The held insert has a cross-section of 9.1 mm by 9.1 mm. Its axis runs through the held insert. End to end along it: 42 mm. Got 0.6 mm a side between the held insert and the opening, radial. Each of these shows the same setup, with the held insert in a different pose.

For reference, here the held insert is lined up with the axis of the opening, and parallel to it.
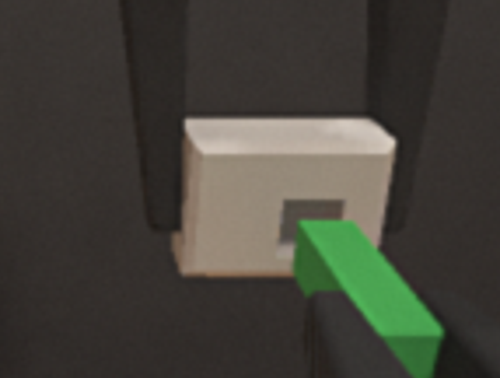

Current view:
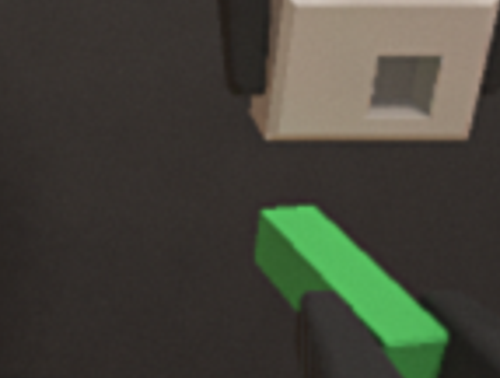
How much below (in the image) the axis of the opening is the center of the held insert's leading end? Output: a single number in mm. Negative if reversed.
20.7
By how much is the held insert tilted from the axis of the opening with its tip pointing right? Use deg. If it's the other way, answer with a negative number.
-11.5
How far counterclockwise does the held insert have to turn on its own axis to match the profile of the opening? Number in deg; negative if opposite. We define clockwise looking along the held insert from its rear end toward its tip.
0.1
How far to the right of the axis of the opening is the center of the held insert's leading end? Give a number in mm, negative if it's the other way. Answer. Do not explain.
-19.9

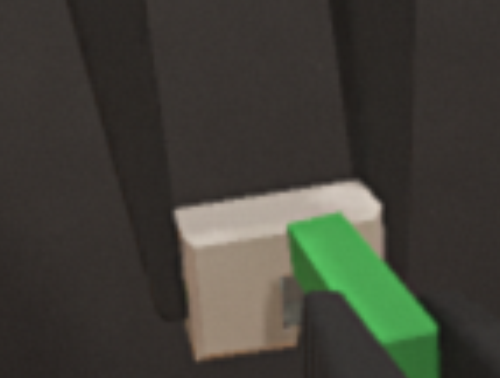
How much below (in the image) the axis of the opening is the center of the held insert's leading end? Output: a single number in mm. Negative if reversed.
-13.5
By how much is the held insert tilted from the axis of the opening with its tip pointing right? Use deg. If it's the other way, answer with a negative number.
-1.9
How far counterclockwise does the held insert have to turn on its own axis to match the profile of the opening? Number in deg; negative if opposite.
-3.5
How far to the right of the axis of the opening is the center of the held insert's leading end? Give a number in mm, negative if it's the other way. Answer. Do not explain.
-2.8
